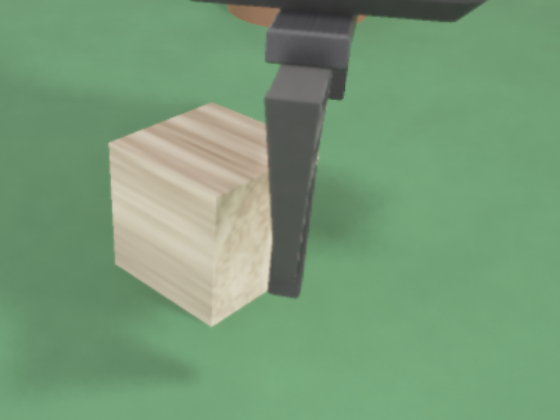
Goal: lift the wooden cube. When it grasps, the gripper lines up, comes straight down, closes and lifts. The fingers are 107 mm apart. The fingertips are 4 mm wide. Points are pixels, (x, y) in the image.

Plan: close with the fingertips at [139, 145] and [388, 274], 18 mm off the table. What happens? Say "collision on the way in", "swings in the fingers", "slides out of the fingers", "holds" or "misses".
holds
